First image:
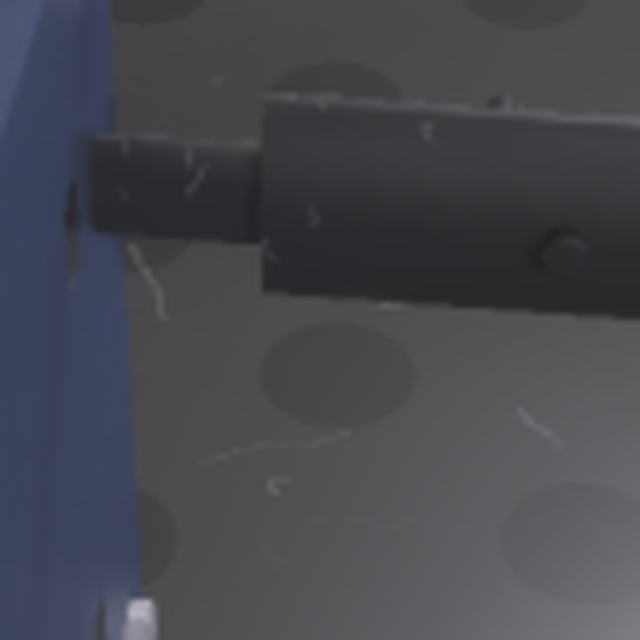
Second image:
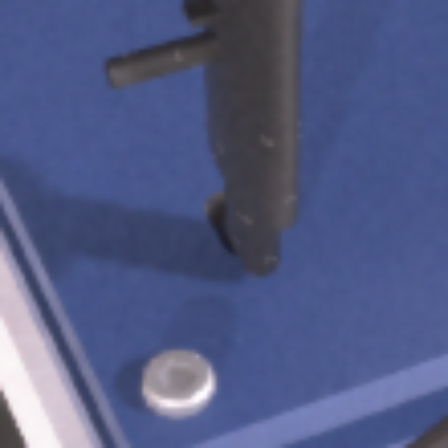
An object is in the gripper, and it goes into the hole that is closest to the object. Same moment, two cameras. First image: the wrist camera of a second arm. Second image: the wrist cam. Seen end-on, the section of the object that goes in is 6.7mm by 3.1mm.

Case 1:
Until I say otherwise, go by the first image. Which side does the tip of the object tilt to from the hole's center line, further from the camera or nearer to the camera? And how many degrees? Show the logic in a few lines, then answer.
If it were straight, the object would be seen about 81° from end-on
It's seen about 81° from end-on
Its tail end leans 81 - 81 = 0°
So: 0°
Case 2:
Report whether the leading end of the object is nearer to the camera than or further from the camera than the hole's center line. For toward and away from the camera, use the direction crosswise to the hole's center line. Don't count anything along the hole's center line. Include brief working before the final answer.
The first image: tip at (93, 183), hole at (72, 235)
The second image: tip at (252, 247), hole at (235, 223)
Let g be the gap along the axis, d the offset away from the first image's camera, and s the offset downward in the first image
s ≈ -3.2 mm
In the first image it looks 1.1 mm out along the axis: 0.99 g + 0.17 d = 1.1
In the second image it looks 1.4 mm across the axis (right is positive): -0.96 d + 0.3 s = 1.4
Solving: g = 1.5 mm, d = -2.5 mm
So: Nearer
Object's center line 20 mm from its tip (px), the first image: (427, 206)
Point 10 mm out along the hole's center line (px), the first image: (235, 247)
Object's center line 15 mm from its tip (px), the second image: (251, 121)
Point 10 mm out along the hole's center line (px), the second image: (233, 141)
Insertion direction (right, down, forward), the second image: [0.01, 0.59, 0.81]
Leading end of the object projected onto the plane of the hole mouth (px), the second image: (252, 258)
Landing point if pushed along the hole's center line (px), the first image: (68, 181)
